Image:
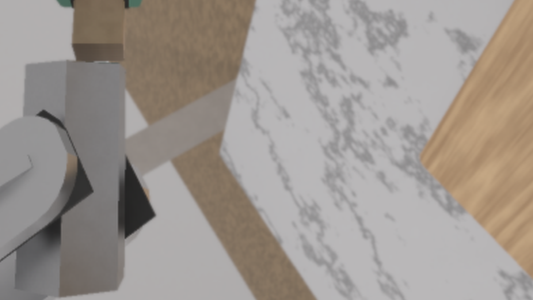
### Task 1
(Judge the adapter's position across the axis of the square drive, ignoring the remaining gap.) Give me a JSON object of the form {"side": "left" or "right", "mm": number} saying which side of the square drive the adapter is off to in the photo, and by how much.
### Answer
{"side": "left", "mm": 5.1}
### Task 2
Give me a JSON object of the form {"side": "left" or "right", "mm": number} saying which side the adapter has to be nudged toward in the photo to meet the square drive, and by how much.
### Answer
{"side": "right", "mm": 5.1}
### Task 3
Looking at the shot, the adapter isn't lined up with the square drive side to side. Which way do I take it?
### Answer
Right
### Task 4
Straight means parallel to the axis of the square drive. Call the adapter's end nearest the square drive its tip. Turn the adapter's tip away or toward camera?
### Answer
away
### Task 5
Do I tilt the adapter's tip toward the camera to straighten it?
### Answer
No.
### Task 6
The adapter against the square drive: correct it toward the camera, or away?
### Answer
away
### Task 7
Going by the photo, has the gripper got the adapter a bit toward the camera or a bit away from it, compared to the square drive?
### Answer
A bit toward the camera, 1.8 mm.
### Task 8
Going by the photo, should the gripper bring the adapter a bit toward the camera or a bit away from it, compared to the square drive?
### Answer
A bit away from the camera, 1.8 mm.
